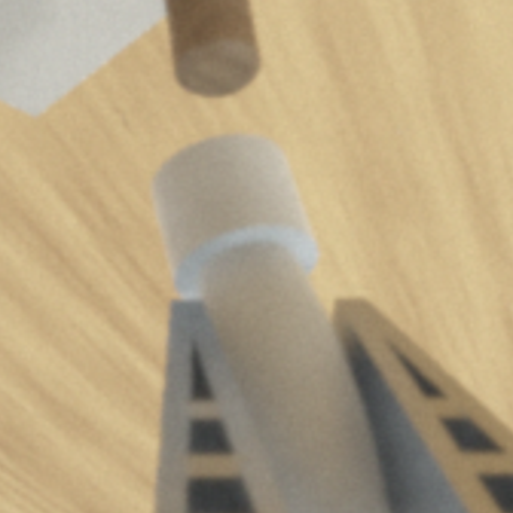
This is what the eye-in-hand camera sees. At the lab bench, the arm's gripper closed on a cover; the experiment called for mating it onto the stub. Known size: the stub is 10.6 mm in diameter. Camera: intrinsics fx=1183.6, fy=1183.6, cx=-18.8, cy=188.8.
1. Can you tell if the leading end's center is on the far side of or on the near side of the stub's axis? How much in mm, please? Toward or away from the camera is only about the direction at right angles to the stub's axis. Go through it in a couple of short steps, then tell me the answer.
Leading end at x=217, y=176, stub at x=219, y=78
Gap along the axis ≈ 8.8 mm
Pushed straight on, it lands at x=209, y=121
Its miss has a component of 40.7 px to the far side
Scale that way ≈ 4.97 px/mm
Offset = 40.7 / 4.97 = 8.2 mm
Answer: 8.2 mm to the far side
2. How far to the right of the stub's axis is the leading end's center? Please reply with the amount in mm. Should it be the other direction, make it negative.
-2.1
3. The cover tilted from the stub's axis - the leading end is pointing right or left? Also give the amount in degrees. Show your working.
Leading end at x=217, y=176
30 mm back along its center line: x=283, y=392
If it were straight, that would be at x=252, y=399
The difference has a component of 31.8 px right
At about 9.41 px/mm, that's 31.8 / 9.41 = 3.4 mm
Its tail end leans asin(3.4 / 30) = 7° that way, so its leading end points left
Answer: 7° left
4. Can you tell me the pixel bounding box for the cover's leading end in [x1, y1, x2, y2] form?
[150, 132, 286, 217]
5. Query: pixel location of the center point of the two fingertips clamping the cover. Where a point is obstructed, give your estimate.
x=265, y=320
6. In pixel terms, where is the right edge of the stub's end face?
x=251, y=72
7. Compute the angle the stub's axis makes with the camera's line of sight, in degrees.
51
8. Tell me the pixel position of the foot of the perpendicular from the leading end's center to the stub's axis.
x=228, y=134
